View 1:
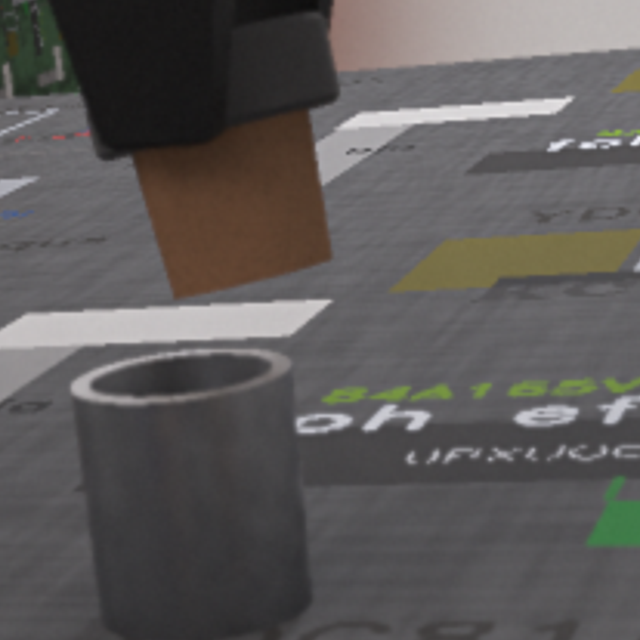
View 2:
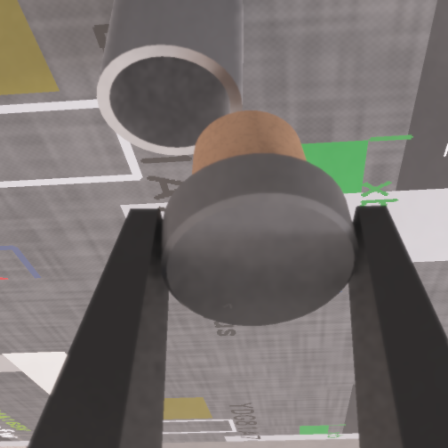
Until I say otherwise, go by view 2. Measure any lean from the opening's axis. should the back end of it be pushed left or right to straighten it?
left

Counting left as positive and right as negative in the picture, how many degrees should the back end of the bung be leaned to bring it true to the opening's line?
3°

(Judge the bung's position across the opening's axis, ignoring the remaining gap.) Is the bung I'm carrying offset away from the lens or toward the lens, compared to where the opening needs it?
It's offset away from the lens.

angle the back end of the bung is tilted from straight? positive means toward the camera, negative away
+10°

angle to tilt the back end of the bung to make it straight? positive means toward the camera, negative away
-10°

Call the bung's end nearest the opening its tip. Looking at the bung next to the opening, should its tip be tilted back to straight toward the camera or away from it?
Its tip should be tilted back toward the camera.

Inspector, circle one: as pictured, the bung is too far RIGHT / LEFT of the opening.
Right

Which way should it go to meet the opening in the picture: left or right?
Left
